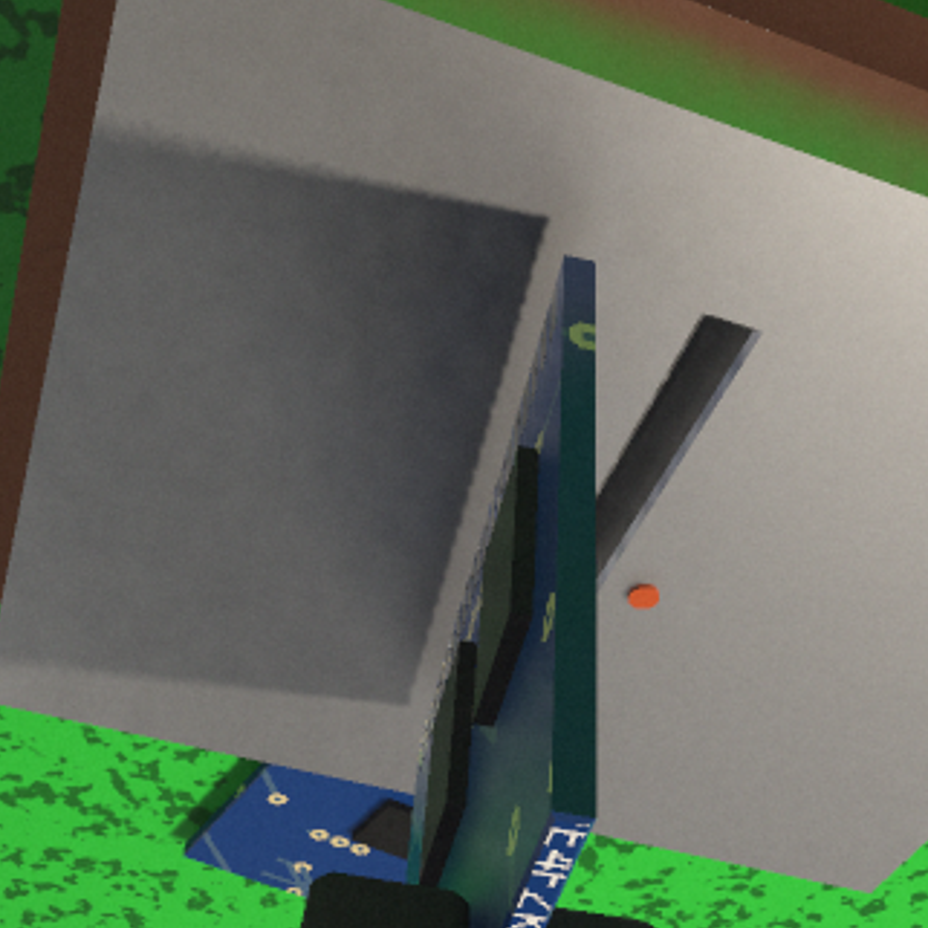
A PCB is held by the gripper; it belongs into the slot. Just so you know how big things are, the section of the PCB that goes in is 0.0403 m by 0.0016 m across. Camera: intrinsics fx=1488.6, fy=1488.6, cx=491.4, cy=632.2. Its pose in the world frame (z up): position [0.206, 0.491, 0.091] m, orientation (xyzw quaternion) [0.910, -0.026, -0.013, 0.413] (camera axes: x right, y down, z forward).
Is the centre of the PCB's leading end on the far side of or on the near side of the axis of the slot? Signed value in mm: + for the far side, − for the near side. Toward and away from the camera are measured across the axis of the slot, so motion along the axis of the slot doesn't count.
-6
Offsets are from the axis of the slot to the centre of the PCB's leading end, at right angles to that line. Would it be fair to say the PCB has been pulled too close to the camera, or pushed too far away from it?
pulled
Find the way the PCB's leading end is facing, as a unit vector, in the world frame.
[0.04, -0.02, -1.00]
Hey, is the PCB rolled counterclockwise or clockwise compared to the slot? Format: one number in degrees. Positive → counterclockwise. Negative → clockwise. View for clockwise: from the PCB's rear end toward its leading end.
8
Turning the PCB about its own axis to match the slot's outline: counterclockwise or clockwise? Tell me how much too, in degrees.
clockwise, 8°
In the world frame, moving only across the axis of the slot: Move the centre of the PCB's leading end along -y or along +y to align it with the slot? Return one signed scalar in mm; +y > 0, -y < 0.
-7
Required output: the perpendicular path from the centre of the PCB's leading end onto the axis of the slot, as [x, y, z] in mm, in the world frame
[5.0, -6.5, 0.0]
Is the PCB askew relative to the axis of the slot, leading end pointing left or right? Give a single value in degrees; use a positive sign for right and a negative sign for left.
2
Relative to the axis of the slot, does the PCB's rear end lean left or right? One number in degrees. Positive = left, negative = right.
2
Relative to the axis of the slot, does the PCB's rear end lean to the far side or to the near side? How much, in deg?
near side, 1°
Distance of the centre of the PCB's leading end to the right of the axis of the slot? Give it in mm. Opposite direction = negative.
-5
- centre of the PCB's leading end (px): (493, 540)
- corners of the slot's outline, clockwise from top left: (705, 319), (754, 334), (484, 763), (446, 754)
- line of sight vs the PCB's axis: 44°
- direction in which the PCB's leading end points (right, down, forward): [0.05, -0.74, 0.67]
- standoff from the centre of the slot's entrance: 3 mm
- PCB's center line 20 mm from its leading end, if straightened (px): (492, 824)
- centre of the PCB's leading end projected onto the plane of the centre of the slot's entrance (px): (493, 505)
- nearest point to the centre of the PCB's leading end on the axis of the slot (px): (578, 611)
